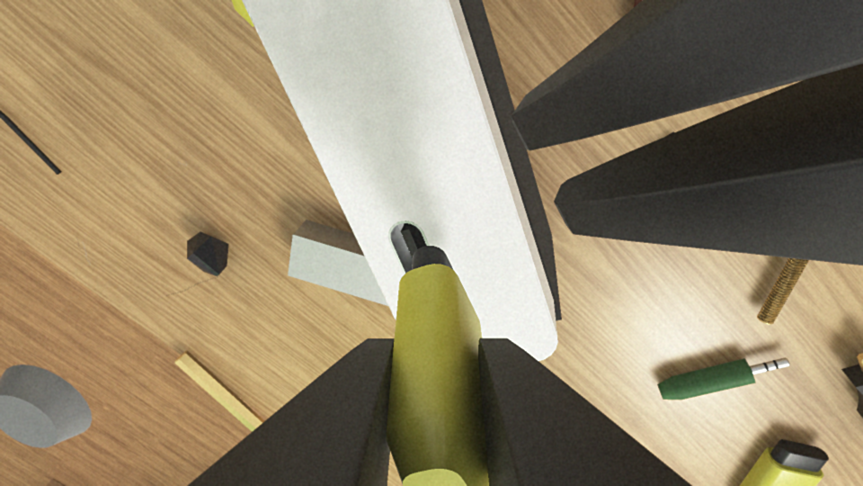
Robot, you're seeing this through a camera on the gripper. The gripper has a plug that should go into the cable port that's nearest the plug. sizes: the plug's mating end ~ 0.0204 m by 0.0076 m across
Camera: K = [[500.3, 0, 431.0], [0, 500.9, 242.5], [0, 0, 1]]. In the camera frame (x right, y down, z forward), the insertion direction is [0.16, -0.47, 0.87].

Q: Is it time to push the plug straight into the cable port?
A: No. Tilt the plug's rear end 10.4° left and 5.6° closer to the camera, pivoting on its tip. Move the plug 6.9 mm left and 4.5 mm farther from the camera. Then slide it straight in.

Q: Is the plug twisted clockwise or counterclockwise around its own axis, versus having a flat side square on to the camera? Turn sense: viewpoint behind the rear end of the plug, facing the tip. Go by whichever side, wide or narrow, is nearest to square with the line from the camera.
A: counterclockwise

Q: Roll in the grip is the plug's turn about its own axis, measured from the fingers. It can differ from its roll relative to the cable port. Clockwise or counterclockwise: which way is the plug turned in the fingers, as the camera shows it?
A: counterclockwise

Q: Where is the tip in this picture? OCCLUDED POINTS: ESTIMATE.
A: (440, 280)

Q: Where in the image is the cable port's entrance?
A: (416, 260)

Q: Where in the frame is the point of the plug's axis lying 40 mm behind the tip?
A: (443, 445)

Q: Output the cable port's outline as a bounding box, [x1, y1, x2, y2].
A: [390, 223, 441, 294]

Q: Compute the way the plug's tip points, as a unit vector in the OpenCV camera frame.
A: [0.00, -0.59, 0.81]

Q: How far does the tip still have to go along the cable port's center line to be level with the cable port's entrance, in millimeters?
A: 12.0 mm

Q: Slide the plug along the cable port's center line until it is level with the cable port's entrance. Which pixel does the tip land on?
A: (447, 253)

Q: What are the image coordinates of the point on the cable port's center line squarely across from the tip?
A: (406, 286)

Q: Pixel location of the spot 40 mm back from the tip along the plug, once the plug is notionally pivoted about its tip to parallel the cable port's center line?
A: (404, 419)
